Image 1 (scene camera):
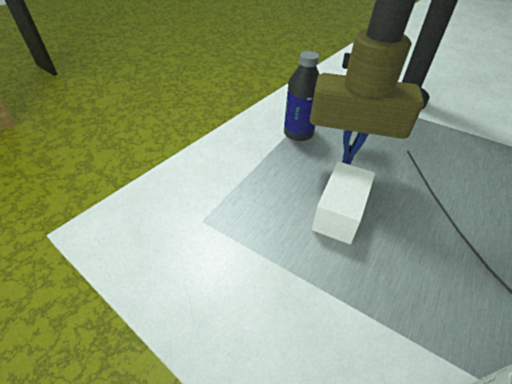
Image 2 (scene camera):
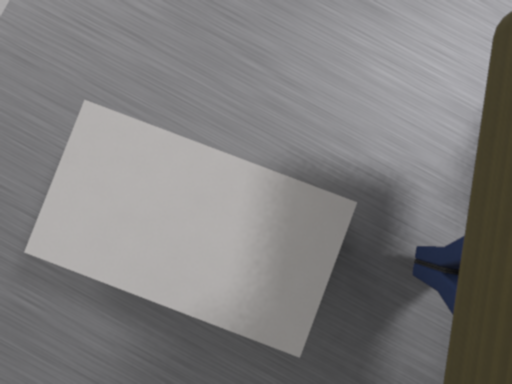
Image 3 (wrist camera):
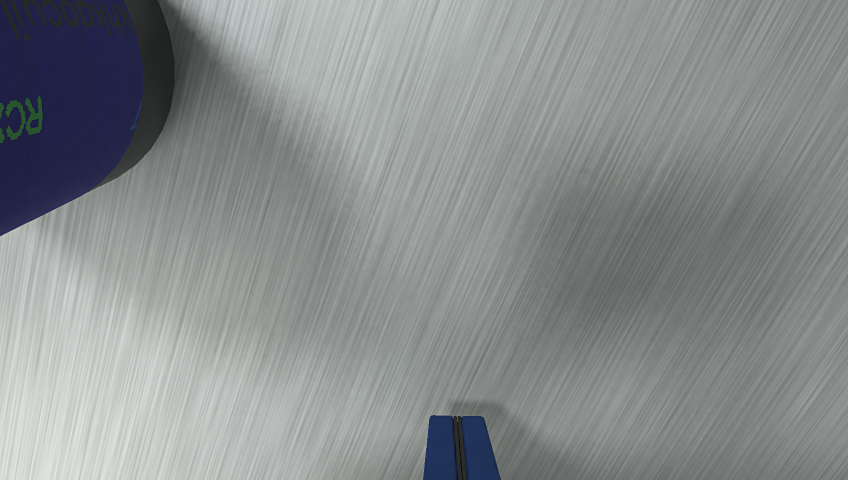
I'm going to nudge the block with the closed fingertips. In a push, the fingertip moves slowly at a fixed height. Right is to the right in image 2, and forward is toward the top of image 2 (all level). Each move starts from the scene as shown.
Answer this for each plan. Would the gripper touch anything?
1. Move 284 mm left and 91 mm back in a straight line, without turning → Yes.
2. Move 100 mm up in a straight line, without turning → No.
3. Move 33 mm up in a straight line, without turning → No.
